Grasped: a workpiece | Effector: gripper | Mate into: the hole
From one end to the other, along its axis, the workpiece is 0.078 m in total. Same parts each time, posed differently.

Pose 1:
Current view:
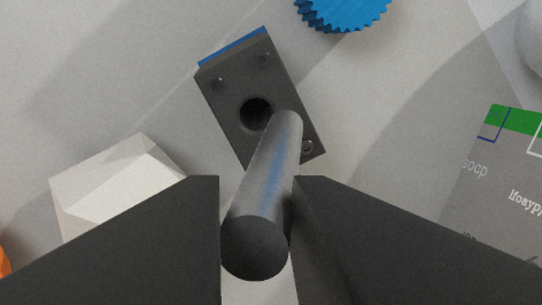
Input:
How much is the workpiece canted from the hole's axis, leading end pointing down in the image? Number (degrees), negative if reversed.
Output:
0
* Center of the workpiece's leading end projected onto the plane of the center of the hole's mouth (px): [280, 115]
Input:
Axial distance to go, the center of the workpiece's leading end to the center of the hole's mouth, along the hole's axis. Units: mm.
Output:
Unclear from nearly end-on: probably 14 to 30 mm. A side view would settle it.

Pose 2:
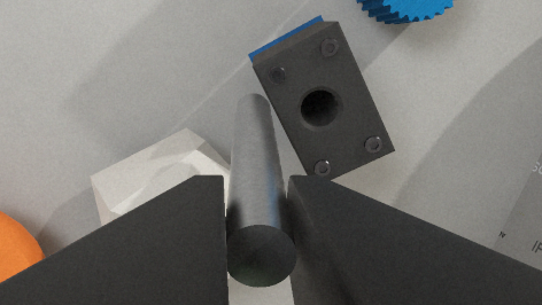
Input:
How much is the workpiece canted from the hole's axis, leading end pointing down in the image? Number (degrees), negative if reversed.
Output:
-5
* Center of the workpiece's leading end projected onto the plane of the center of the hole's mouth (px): [253, 107]
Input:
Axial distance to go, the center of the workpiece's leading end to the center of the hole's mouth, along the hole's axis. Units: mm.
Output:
Unclear from nearly end-on: probably 3 to 18 mm. A side view would settle it.

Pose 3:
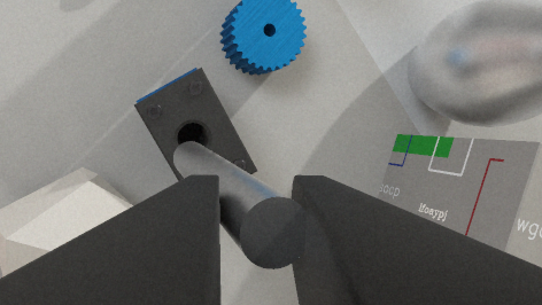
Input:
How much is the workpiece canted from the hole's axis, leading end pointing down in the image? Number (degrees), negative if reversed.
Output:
0
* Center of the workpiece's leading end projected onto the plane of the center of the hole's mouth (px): [186, 147]
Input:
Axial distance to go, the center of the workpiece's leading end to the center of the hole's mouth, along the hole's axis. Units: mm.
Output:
Unclear from nearly end-on: probably 27 to 45 mm. A side view would settle it.
